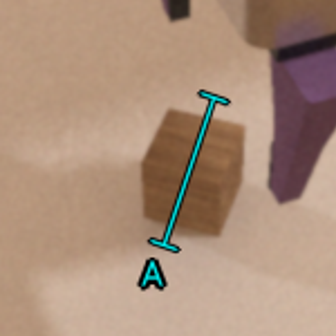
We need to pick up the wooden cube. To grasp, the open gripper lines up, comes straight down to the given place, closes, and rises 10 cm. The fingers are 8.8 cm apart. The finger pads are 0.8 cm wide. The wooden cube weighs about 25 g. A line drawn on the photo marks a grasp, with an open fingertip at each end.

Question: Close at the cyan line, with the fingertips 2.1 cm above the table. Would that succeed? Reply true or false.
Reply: true
